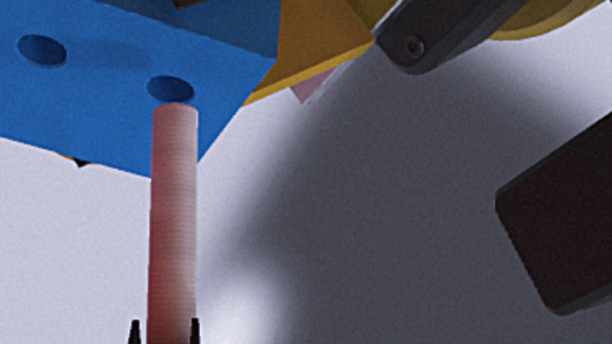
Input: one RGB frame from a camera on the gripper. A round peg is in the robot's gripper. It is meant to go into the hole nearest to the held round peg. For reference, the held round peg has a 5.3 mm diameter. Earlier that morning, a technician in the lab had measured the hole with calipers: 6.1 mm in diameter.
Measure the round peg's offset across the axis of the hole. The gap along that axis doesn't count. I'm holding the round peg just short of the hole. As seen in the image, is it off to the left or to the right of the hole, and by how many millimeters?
To the right, 1.1 mm

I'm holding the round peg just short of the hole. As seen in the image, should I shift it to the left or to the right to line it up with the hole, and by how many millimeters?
To the left, 1.1 mm

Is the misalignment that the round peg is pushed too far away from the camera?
No

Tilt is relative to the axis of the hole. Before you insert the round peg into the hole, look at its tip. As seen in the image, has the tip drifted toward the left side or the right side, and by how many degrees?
The left side, 8 degrees

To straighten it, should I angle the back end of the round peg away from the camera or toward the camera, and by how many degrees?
Toward the camera, 14 degrees

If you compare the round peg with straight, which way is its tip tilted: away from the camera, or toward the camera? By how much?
Toward the camera, 14 degrees

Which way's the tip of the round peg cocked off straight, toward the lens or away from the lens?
Toward
